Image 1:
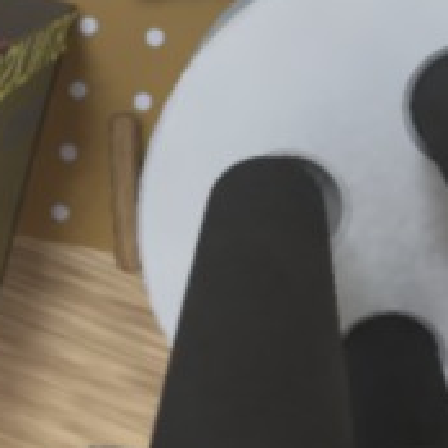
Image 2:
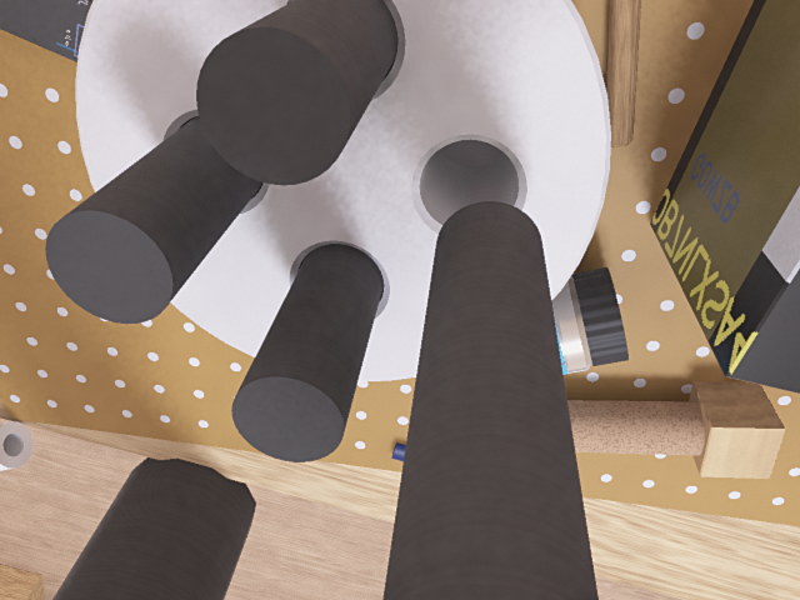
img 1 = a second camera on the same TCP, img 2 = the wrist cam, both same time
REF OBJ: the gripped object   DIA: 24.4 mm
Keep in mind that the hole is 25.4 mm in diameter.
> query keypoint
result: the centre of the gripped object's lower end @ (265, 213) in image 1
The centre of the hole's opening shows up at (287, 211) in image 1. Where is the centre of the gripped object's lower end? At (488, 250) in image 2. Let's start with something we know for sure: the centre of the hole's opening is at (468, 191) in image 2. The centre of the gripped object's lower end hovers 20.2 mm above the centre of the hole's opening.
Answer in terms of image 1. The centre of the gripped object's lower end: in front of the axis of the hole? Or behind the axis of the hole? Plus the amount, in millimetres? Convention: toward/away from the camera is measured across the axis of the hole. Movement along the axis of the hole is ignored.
In front, 6.5 mm

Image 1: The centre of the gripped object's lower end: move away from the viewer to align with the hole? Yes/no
Yes
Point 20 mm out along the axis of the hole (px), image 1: (287, 242)
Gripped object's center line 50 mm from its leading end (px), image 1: (259, 320)
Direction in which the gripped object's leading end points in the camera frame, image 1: [0.00, -0.50, 0.87]
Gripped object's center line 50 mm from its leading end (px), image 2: (488, 393)
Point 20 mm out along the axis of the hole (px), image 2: (466, 225)
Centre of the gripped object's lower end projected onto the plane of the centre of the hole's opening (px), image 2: (488, 213)
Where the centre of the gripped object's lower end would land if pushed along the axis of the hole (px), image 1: (267, 183)

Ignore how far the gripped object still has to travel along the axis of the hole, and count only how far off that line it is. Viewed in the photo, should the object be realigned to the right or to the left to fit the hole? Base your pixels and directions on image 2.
Left

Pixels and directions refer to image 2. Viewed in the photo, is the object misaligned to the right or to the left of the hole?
Right

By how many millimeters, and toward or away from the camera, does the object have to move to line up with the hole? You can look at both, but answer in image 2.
6.1 mm toward the camera.

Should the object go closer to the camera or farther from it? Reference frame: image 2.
Closer
